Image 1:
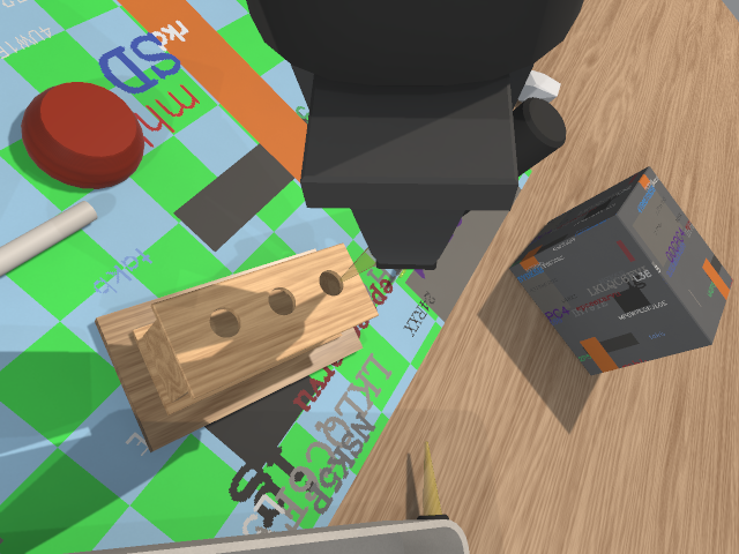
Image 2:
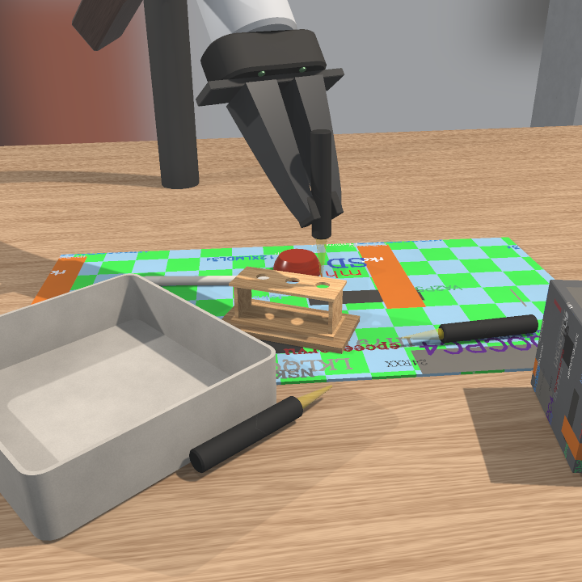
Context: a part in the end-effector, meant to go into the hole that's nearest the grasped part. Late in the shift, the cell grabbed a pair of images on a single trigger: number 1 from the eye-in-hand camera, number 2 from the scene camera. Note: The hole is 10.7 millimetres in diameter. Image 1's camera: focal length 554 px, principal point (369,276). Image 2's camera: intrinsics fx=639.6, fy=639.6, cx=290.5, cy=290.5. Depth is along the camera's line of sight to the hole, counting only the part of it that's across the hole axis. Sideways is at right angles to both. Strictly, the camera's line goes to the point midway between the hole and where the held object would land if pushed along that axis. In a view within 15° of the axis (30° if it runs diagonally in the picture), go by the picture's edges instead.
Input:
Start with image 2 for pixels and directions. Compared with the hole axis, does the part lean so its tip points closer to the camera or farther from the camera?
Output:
Closer
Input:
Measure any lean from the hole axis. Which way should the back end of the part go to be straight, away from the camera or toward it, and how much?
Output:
Toward the camera, 2 degrees.
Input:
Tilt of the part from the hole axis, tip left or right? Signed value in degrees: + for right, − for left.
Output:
1
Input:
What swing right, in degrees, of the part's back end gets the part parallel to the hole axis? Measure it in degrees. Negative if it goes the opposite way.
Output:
1
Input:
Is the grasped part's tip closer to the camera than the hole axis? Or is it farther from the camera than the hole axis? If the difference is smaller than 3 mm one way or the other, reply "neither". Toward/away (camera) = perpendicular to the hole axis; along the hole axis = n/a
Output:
neither
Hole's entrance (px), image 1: (331,282)
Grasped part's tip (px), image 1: (341,280)
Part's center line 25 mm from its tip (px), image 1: (375,253)
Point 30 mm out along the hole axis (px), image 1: (372,253)
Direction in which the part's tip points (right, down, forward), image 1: [-0.50, 0.36, 0.79]
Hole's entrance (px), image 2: (322,285)
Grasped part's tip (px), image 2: (321,276)
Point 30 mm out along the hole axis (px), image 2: (323,246)
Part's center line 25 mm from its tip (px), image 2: (321,243)
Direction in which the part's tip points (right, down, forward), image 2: [0.02, 0.91, 0.41]
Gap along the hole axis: 7.3 mm
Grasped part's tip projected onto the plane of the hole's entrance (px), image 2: (321,285)
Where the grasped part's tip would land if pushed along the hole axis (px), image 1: (332,286)
